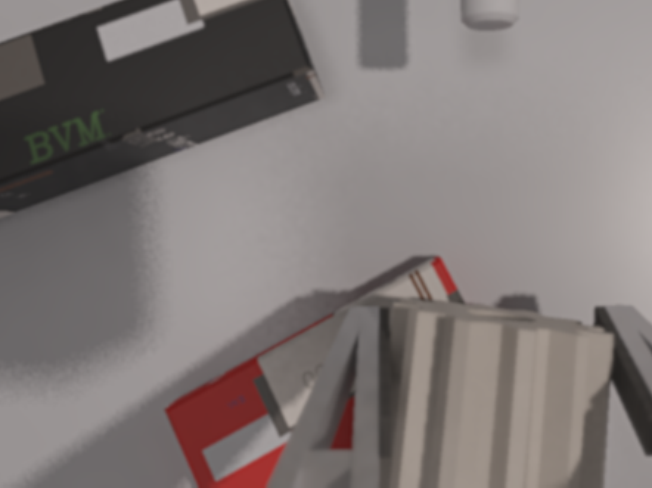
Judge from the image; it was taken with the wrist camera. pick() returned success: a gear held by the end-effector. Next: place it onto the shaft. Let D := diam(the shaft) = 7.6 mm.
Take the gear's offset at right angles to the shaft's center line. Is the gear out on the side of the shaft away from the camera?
Yes
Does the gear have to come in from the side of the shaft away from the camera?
Yes
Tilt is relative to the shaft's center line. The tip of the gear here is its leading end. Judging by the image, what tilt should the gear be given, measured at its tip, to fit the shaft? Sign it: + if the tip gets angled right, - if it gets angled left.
-7°
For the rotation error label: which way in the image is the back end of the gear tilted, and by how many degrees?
Left, 7°
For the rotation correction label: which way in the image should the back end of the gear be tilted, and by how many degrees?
Right, 7°
